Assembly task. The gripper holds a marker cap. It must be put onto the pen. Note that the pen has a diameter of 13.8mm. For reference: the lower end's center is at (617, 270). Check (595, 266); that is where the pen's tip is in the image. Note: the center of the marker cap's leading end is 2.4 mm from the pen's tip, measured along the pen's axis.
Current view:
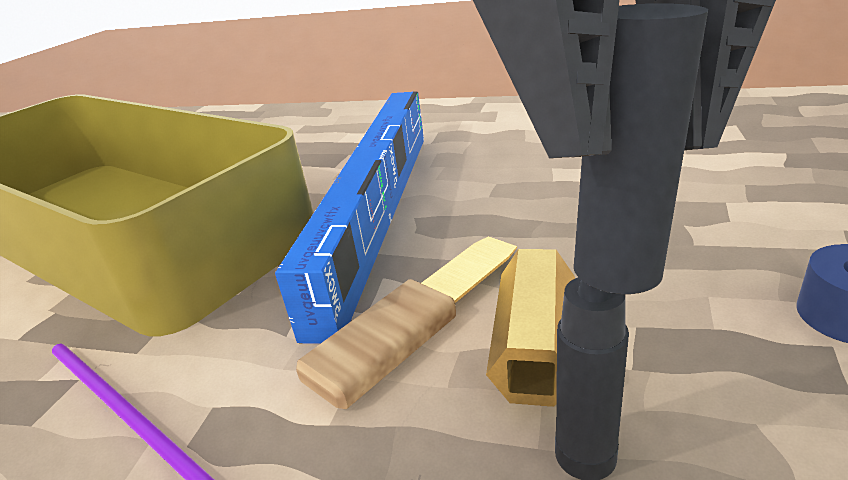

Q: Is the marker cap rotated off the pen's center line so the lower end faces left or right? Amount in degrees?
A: Left, 2°

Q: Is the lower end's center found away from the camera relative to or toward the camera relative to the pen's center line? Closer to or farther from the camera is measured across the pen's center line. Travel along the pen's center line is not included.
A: Toward

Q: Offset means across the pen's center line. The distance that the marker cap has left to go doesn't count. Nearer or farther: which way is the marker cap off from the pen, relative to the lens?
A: Nearer

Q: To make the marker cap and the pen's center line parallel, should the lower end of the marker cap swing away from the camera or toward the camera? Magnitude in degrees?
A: Away, 3°

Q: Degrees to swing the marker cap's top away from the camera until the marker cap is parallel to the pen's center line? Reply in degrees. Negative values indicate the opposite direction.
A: -3

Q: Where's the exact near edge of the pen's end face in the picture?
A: (595, 272)

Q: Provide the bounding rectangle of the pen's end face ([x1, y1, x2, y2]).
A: [585, 261, 606, 272]

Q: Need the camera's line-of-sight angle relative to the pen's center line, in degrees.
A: 55°

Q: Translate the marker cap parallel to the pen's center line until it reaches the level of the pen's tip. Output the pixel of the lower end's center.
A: (616, 280)

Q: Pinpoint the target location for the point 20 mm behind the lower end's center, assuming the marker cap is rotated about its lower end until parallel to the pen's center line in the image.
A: (624, 178)

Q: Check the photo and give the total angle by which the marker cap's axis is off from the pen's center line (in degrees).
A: 4°
